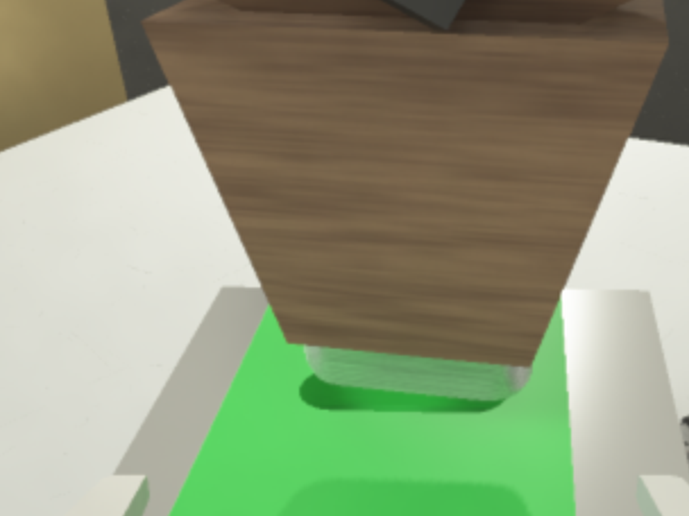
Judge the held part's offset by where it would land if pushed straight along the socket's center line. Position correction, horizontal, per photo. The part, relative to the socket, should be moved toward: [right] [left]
Left
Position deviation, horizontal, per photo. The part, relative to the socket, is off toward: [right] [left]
Right
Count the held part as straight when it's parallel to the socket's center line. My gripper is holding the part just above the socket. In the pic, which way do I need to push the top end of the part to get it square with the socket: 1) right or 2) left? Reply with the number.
2
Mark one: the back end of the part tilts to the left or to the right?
right
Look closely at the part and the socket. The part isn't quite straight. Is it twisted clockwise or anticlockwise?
clockwise
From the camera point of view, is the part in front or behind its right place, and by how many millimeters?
In front, 8.1 mm
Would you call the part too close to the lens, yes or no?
Yes
